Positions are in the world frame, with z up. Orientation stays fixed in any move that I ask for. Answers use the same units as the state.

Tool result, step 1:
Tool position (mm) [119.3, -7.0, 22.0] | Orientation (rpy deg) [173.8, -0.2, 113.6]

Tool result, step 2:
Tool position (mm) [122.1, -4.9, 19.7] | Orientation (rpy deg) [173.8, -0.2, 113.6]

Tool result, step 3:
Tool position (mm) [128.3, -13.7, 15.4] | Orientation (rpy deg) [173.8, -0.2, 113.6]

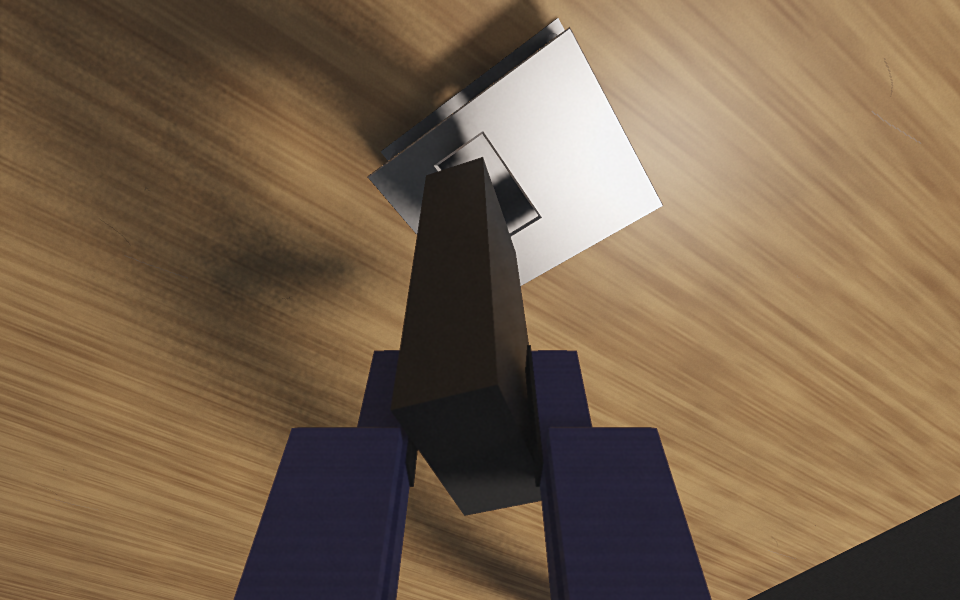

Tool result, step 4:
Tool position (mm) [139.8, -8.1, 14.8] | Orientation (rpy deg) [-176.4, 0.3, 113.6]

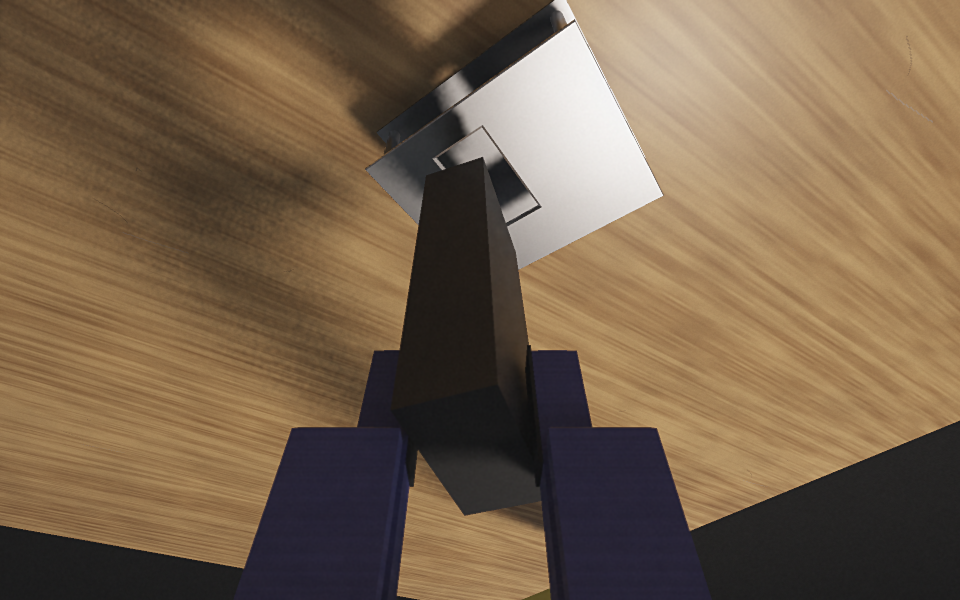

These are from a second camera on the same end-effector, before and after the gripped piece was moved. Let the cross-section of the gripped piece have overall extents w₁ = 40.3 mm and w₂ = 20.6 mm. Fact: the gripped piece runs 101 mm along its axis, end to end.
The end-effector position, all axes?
[139.8, -8.1, 14.8]

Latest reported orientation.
[-176.4, 0.3, 113.6]

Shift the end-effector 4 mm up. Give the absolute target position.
[139.8, -8.1, 18.8]
